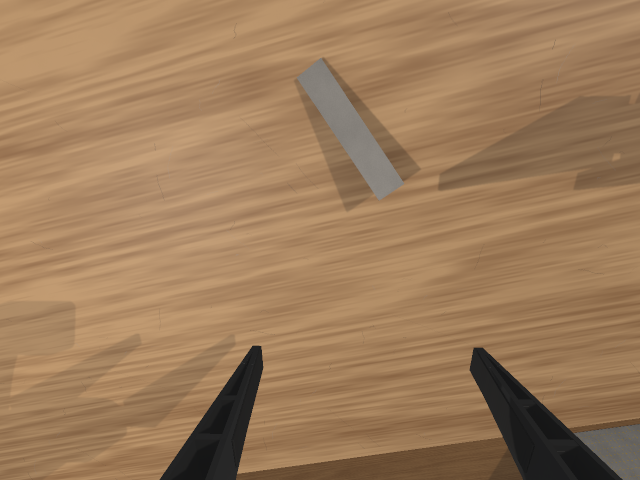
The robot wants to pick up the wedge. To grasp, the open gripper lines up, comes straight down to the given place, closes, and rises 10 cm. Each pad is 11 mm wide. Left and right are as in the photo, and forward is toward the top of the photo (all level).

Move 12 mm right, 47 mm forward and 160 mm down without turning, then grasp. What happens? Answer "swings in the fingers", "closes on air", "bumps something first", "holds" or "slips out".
holds
